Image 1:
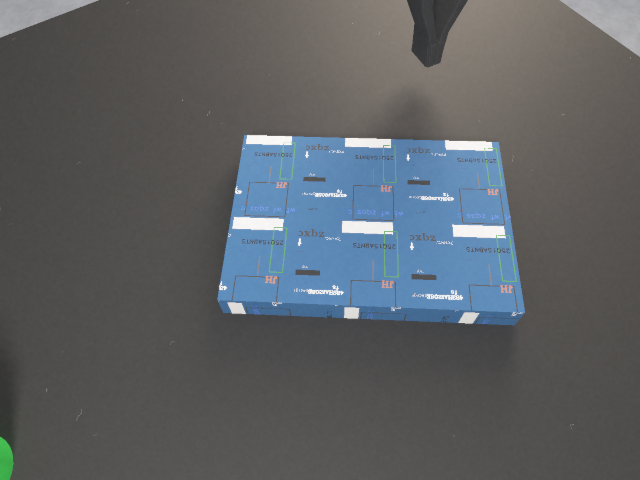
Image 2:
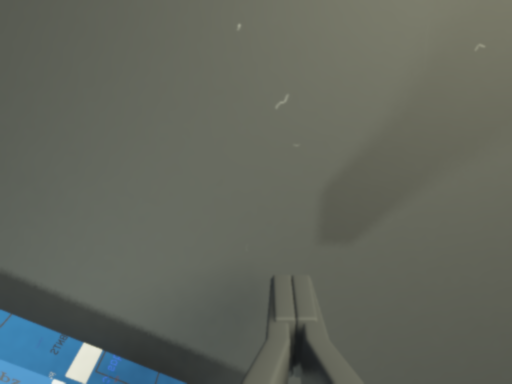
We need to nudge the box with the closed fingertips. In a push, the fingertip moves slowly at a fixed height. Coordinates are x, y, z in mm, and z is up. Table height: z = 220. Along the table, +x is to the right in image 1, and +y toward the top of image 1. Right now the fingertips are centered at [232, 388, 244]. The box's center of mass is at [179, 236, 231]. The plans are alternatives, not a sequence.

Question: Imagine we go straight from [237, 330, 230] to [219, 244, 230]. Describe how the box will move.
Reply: It slides, and turns clockwise by about 25° (seen from above).

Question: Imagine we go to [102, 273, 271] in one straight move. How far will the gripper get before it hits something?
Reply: All the way

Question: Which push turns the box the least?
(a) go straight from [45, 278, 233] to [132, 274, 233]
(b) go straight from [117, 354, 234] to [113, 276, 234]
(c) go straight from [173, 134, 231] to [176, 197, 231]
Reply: (c)

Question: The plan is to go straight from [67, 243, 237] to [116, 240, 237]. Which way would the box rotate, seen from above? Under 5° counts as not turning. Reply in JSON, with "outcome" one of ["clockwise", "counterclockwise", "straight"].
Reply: {"outcome": "straight"}

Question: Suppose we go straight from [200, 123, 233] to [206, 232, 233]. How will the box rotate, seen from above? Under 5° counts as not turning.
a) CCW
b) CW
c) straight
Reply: a

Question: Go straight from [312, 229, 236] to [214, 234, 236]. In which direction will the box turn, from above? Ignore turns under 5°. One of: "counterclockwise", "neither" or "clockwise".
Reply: neither

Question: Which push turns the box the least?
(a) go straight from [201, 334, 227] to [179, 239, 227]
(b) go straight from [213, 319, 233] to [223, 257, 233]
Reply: (a)

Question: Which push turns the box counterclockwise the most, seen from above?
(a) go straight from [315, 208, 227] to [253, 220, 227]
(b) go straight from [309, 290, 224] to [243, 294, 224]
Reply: (b)

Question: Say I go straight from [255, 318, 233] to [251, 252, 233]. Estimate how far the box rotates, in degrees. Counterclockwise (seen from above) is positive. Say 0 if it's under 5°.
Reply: -23
